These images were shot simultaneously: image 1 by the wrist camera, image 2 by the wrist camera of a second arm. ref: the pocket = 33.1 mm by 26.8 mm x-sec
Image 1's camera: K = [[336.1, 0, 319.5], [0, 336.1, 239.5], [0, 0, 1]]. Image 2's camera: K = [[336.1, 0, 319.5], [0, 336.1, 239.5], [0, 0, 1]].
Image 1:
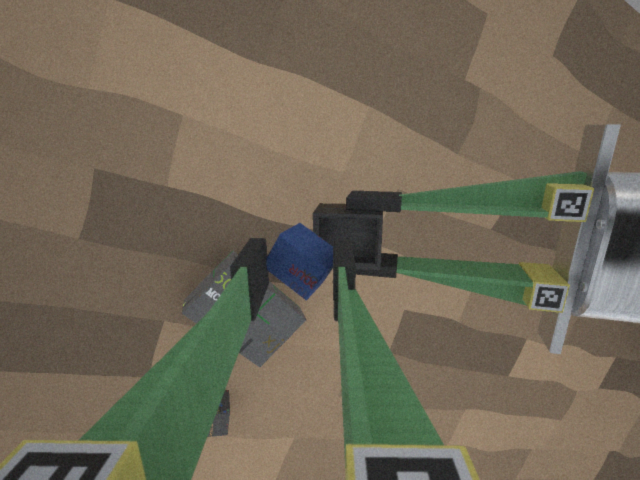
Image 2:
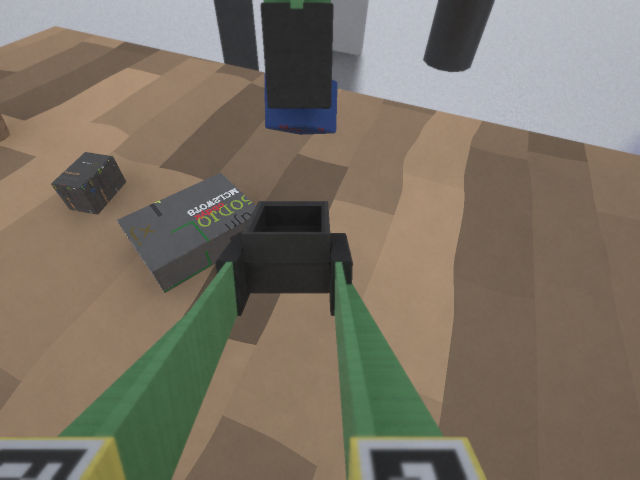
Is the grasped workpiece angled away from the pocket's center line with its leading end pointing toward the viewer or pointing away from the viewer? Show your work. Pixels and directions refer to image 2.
If it were straight, the grasped workpiece would be seen about 83° from end-on
It's seen about 96° from end-on
Its rear end leans 96 - 83 = 13° away from the viewer, so its leading end points toward the viewer
Answer: toward
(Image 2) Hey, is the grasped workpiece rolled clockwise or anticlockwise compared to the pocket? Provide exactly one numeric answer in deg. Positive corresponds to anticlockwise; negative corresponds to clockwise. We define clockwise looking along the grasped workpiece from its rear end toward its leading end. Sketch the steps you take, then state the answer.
Across its leading end, its midline runs from (285, 131) to (319, 130)
Matched to the pocket, that would run from (281, 130) to (322, 131)
So it's rolled about 31° clockwise
Answer: -31
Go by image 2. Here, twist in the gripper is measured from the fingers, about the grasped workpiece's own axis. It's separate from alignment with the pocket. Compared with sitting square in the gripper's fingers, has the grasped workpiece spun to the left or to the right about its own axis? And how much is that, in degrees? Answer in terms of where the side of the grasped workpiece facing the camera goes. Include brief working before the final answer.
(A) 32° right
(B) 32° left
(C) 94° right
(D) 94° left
Across its leading end, its midline runs from (285, 131) to (319, 130)
Square in the fingers, that would run from (281, 130) to (322, 131)
So it's rolled about 32° to the left
Answer: B
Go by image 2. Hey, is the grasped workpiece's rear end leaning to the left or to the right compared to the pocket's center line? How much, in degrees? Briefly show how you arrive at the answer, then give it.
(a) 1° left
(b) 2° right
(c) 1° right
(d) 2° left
Leading end at (302, 131)
10 mm back along its center line: (302, 106)
If it were straight, that would be at (301, 105)
The difference has a component of 0.9 px to the right
At about 2.4 px/mm, that's 0.9 / 2.4 = 0.4 mm
Its rear end leans asin(0.4 / 10) = 2° that way, so its leading end points to the left
Answer: b
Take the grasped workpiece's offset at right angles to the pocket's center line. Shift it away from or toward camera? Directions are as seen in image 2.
Toward
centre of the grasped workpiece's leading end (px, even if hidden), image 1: (312, 252)
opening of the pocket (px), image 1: (346, 242)
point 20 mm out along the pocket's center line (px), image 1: (344, 254)
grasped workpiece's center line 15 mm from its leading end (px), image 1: (299, 263)
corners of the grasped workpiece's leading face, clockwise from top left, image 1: (301, 223), (341, 253), (323, 280), (284, 251)
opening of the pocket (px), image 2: (290, 215)
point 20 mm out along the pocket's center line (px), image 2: (288, 168)
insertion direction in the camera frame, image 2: [0.00, 0.91, 0.42]
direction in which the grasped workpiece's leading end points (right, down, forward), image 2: [-0.02, 0.98, 0.20]
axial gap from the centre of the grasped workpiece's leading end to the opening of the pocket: 32.7 mm
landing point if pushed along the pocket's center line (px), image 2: (303, 204)
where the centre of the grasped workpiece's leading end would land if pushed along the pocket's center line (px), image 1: (321, 232)
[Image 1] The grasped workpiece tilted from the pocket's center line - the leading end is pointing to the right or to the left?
right
